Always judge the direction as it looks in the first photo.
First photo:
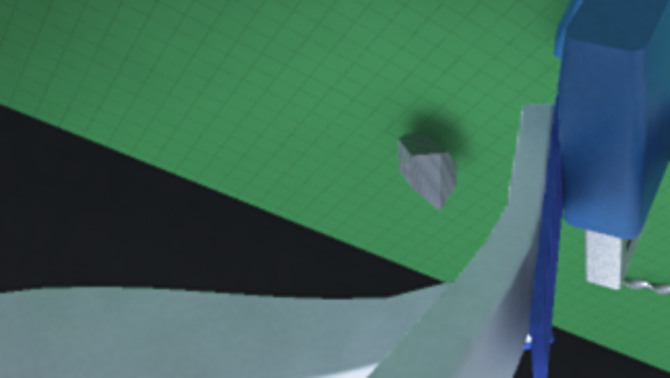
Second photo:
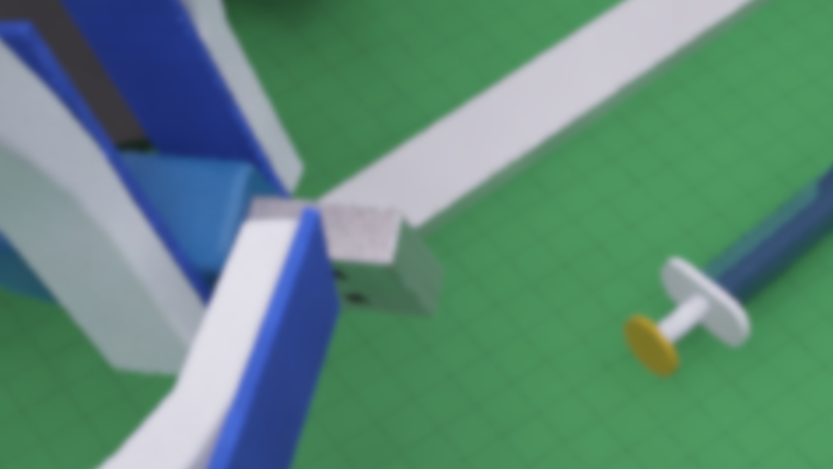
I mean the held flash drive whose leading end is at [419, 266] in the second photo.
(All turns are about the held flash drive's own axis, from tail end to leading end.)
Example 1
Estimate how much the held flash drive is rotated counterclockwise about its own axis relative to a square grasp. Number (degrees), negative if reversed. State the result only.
-17
